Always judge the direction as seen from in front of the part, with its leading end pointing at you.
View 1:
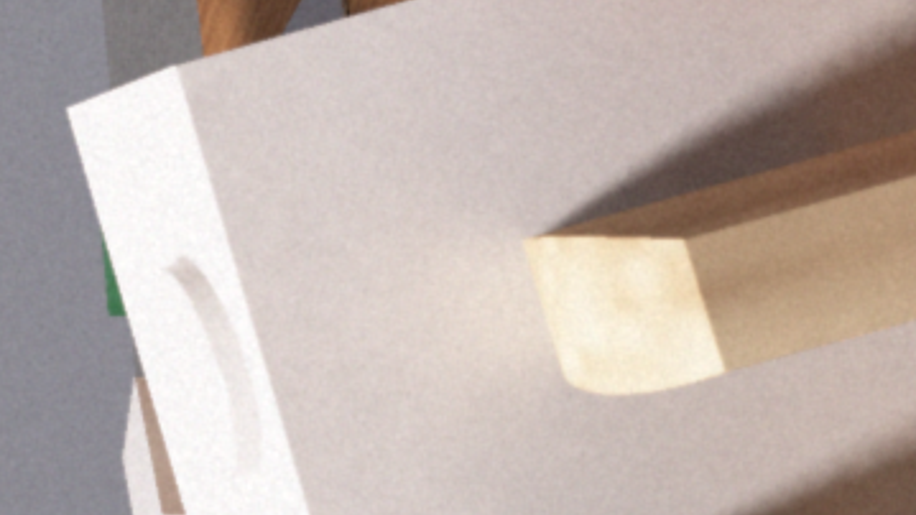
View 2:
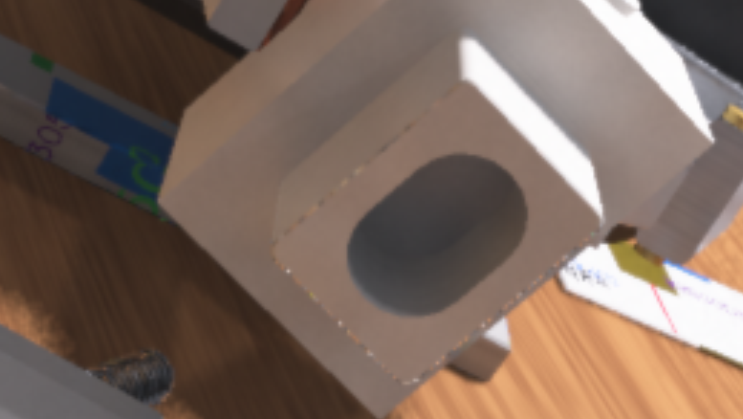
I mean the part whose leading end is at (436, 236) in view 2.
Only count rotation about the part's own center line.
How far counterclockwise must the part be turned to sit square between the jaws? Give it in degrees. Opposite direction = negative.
+16
